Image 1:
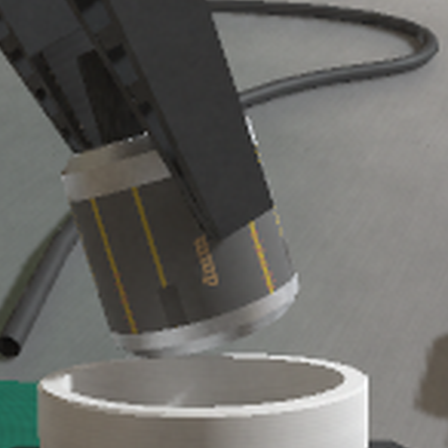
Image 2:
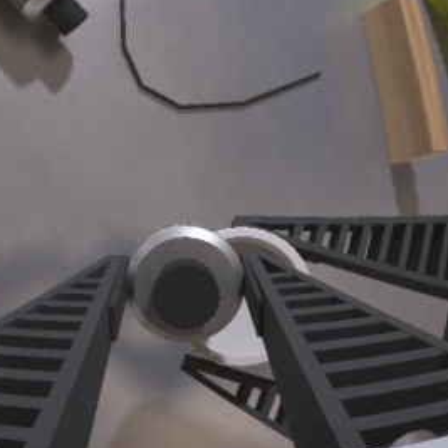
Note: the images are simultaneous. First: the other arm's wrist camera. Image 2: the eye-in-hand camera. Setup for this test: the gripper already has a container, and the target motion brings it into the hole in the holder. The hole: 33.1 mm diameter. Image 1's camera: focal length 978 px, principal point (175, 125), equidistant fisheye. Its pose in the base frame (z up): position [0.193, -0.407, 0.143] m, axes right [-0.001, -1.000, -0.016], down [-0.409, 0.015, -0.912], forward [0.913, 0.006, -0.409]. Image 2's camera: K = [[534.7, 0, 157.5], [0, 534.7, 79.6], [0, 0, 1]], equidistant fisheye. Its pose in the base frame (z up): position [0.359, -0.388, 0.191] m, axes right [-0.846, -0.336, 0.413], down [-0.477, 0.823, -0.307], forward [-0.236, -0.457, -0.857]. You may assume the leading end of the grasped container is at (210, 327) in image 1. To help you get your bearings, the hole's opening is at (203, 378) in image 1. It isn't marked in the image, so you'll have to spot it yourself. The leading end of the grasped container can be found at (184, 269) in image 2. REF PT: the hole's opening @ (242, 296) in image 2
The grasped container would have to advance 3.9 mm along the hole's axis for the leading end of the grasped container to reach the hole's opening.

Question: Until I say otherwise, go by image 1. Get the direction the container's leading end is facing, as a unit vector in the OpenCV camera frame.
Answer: [0.29, 0.96, 0.03]
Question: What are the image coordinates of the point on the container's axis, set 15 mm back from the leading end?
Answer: (177, 220)
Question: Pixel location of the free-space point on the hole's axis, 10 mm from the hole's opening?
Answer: (202, 293)
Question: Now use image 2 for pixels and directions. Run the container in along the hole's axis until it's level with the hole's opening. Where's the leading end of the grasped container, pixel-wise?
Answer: (184, 272)
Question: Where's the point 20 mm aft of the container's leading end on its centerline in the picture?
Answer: (185, 281)
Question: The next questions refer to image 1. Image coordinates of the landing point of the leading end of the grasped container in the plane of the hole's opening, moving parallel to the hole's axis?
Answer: (211, 356)
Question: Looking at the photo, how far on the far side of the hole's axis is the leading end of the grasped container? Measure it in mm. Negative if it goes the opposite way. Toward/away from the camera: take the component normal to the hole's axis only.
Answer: +16.7
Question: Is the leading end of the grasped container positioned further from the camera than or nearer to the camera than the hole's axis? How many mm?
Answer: further, 16.7 mm
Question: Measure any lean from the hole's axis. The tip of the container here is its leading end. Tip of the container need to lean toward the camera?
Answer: Yes
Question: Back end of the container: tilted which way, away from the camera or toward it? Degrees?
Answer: Toward the camera, 7°
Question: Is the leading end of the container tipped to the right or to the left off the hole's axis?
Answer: right
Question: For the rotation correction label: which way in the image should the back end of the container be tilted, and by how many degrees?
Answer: Right, 16°
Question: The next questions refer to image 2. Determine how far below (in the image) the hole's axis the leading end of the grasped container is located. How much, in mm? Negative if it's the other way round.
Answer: -7.0
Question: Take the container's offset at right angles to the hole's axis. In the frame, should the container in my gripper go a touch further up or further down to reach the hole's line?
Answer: down
